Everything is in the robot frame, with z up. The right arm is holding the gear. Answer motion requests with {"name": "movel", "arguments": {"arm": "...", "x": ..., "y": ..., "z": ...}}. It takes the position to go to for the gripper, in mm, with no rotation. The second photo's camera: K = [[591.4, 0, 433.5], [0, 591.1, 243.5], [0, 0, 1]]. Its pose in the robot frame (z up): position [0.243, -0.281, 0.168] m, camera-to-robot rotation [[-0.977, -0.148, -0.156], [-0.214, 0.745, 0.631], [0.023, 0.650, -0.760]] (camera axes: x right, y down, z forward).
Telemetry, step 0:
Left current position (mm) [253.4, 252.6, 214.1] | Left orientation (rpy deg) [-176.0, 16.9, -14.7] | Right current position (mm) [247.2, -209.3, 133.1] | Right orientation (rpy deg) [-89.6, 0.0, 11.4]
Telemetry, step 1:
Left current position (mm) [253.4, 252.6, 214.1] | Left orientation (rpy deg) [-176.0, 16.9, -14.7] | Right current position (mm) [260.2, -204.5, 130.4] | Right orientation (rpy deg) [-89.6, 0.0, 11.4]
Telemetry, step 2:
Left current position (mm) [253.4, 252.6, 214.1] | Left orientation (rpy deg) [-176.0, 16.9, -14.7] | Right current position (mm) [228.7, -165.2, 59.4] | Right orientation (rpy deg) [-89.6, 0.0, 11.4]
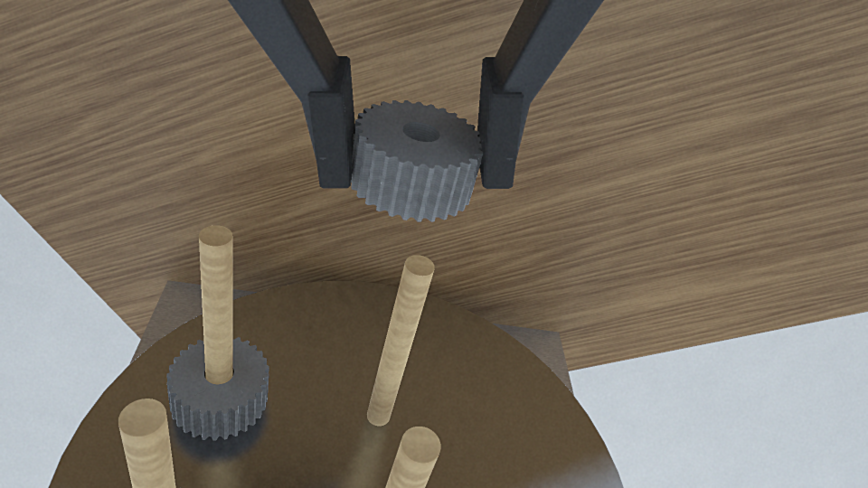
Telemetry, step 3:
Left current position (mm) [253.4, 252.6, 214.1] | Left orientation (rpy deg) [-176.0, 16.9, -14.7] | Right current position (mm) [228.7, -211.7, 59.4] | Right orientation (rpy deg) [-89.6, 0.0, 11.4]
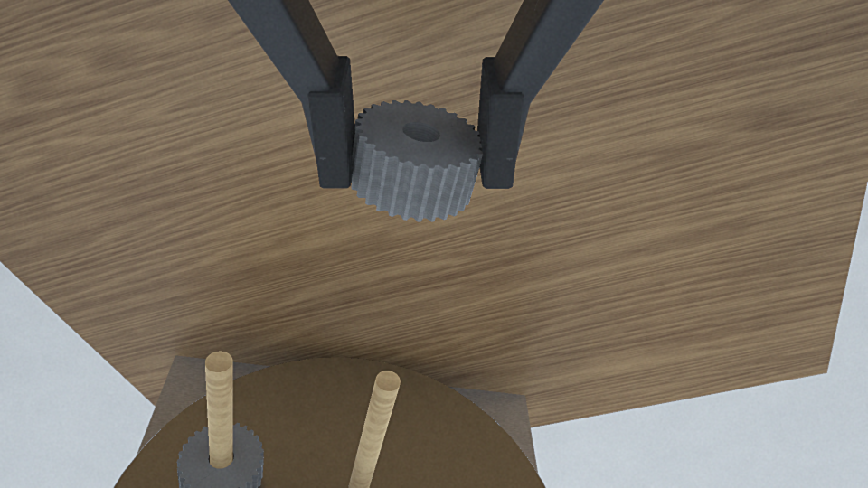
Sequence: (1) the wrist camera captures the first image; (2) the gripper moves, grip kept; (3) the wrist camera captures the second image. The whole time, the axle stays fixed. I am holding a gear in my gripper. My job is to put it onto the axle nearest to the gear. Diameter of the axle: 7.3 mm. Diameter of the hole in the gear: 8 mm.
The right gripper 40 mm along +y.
{"name": "movel", "arguments": {"arm": "right", "x": 228.7, "y": -171.7, "z": 59.4}}
